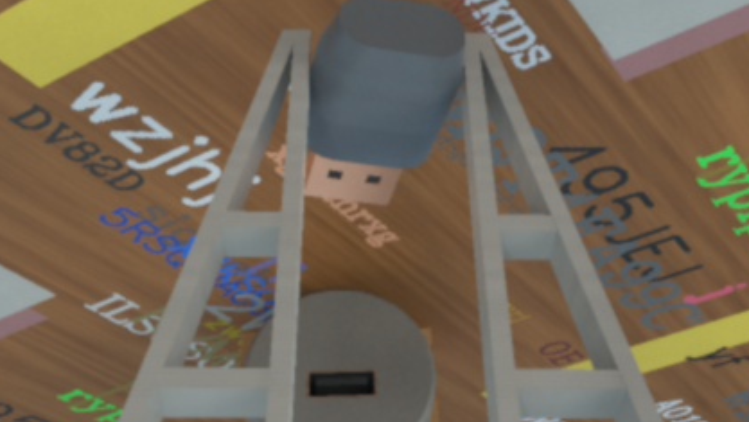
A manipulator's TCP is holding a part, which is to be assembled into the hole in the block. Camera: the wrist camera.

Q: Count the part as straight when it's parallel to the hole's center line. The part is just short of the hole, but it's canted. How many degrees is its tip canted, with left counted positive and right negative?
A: +11°
